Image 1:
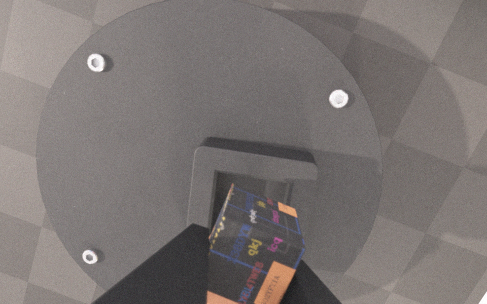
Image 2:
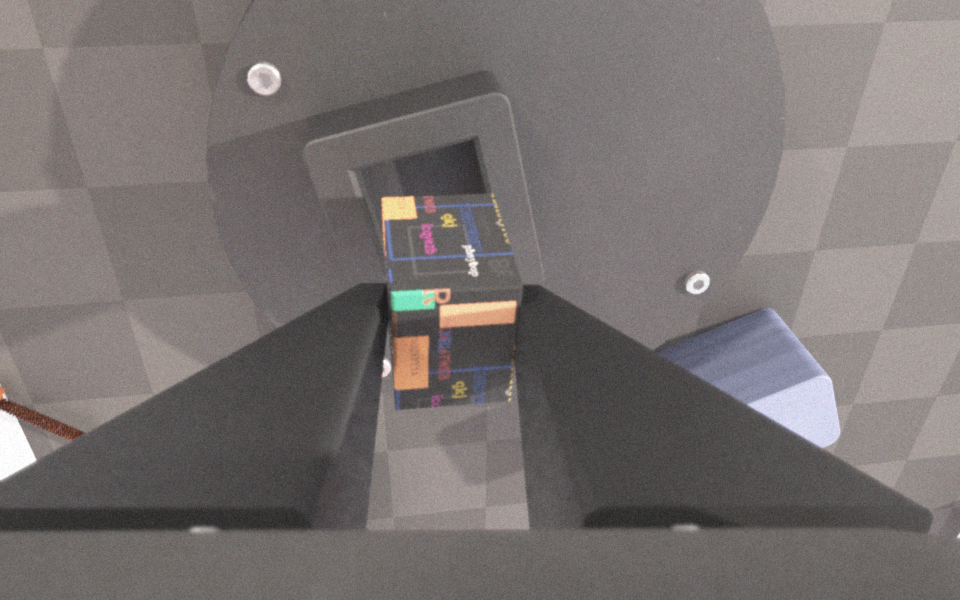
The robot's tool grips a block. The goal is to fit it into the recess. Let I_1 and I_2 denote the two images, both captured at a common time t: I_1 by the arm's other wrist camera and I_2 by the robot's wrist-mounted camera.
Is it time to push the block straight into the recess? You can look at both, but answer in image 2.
No. Swing the block's back end 5 degrees toward the camera, pivoting on its leading end. Twist it 14 degrees counterclockwise, as seen from its back end. Then push it straight in.
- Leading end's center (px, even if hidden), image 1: [247, 233]
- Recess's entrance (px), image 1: [247, 220]
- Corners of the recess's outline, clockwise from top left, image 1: [217, 173], [290, 184], [275, 264], [207, 253]
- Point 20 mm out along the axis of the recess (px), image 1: [243, 252]
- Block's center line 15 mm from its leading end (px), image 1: [245, 255]
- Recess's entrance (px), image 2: [433, 222]
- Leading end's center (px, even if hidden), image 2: [437, 253]
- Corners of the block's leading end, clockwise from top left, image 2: [384, 198], [490, 194], [483, 300], [388, 306]
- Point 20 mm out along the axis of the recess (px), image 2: [443, 276]
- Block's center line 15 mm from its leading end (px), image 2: [446, 303]
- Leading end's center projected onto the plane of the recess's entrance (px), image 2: [432, 226]
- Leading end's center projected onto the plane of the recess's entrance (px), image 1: [249, 218]
